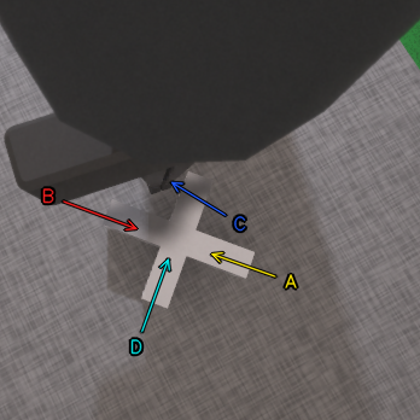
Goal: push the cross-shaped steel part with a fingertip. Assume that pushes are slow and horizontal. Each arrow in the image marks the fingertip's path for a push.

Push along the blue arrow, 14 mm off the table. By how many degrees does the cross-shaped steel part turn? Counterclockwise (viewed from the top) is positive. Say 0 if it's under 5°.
33
